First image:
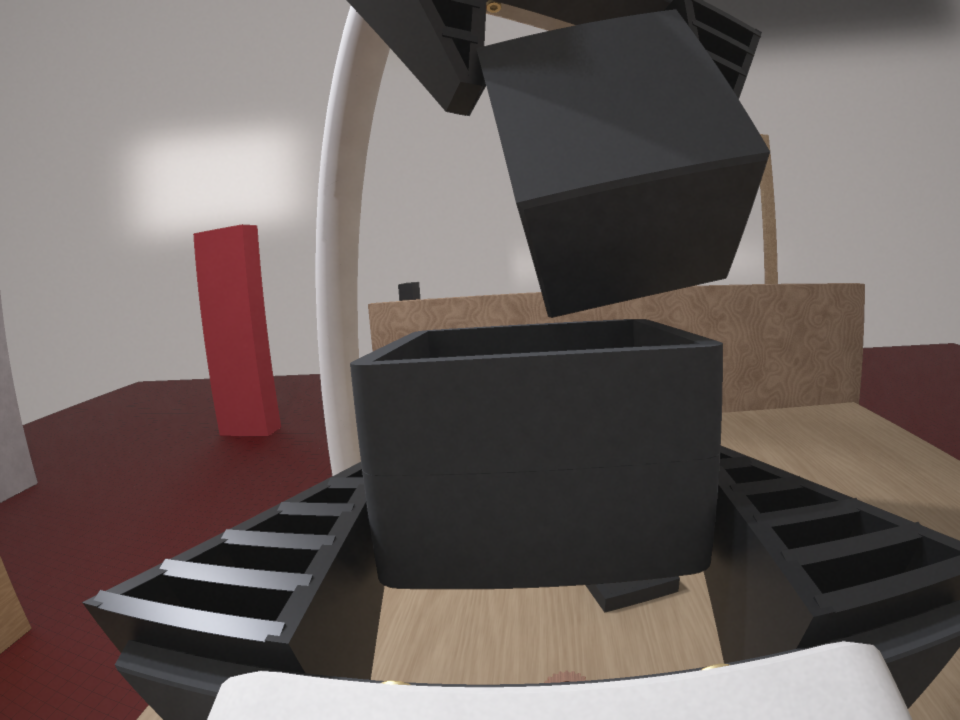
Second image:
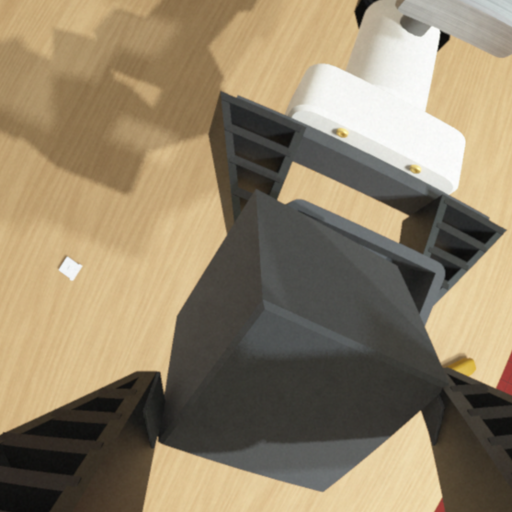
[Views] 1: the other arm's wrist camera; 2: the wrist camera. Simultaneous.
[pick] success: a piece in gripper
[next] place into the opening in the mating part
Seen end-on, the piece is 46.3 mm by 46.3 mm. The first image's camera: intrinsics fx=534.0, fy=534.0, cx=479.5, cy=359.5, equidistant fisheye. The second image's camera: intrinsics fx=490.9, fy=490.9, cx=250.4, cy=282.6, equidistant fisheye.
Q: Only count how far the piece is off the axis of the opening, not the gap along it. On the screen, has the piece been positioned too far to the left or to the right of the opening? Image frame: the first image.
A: It has been positioned too far to the right.
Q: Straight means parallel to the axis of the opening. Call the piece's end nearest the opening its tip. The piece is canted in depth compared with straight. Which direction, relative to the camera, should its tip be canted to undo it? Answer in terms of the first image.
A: Away from the camera
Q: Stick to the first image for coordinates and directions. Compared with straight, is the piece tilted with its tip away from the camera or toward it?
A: It's tilted with its tip toward the camera.
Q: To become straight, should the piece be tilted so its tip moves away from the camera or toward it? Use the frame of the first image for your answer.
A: It should be tilted so its tip moves away from the camera.
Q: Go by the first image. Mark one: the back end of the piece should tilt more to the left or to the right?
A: right
